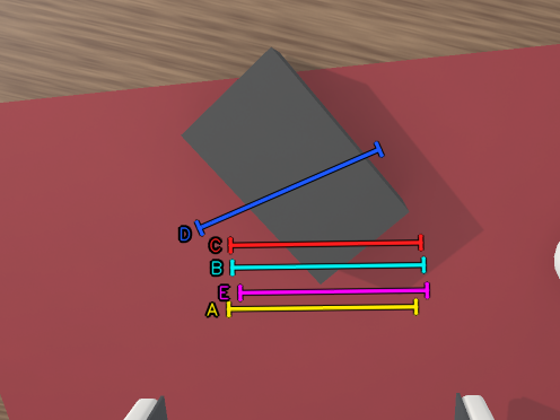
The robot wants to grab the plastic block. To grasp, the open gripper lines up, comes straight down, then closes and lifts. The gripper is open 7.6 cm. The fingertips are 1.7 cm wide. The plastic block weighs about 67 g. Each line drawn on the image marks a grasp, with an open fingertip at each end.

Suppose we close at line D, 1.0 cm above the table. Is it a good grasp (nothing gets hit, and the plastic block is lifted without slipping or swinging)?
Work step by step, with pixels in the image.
Open fingertips: (199, 228) and (379, 149)
Way in: clear.
The fingers overlap it by 1.4 cm from their tips.
Width at the pads: 4.6 cm
Once gripped, the pads press on it about 10° from head-on.
Weight: about 67 g
Center of mass: (300, 169), 0.5 cm horizontally from the middle of where it's gripped
The pads can hold that.
Answer: Yes
